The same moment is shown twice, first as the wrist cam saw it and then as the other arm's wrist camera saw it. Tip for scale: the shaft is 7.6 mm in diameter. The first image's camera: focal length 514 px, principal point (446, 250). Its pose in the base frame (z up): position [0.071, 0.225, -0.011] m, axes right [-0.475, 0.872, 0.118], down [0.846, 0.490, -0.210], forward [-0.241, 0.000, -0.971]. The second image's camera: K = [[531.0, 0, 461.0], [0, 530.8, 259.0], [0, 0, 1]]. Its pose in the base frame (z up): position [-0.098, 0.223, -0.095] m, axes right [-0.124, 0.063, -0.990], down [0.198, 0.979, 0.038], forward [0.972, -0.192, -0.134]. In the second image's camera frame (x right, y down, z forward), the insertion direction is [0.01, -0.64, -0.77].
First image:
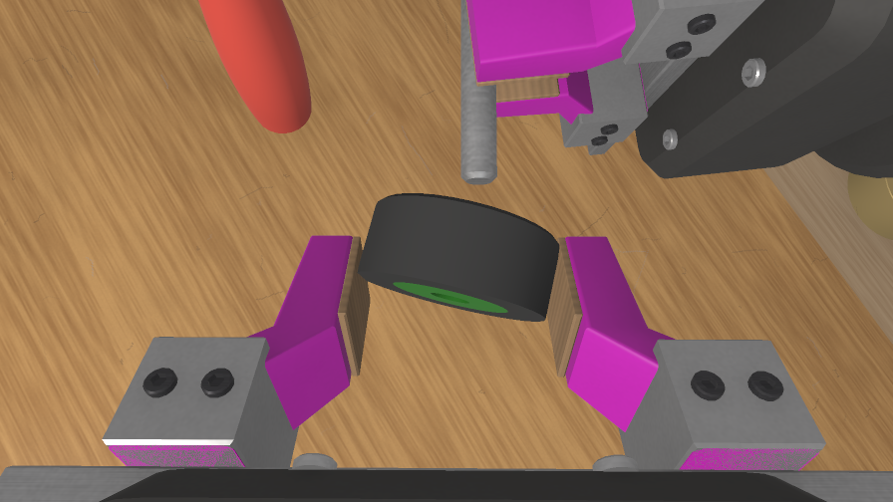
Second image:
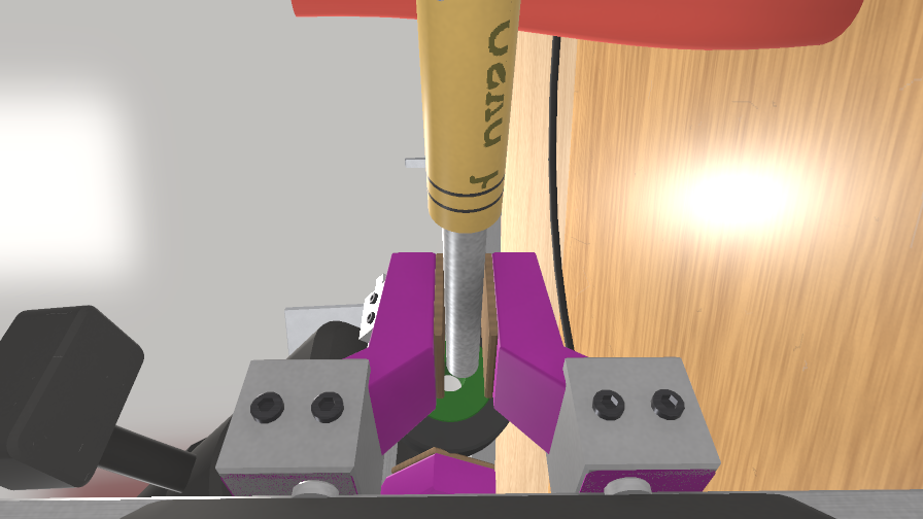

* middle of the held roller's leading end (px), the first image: (467, 226)
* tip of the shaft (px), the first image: (479, 181)
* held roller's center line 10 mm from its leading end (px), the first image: (455, 275)
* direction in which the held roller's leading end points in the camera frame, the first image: [0.24, -0.95, 0.19]
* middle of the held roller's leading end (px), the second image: (450, 376)
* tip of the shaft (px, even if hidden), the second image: (462, 365)
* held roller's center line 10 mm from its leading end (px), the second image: (448, 385)
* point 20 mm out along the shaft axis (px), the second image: (461, 402)
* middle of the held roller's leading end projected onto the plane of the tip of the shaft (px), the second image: (449, 356)
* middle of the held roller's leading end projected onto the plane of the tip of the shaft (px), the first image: (467, 177)
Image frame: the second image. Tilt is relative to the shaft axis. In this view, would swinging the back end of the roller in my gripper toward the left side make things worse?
Yes
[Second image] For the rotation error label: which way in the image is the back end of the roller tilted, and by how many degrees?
Left, 3°
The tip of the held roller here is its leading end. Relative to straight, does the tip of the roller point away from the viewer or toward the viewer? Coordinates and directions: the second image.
toward
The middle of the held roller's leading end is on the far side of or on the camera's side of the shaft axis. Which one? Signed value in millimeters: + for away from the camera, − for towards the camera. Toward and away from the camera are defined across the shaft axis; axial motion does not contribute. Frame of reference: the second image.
2.6
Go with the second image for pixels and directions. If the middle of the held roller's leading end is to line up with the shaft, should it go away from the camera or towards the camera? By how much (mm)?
towards, 2.6 mm
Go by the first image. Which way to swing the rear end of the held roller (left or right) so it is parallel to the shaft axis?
right
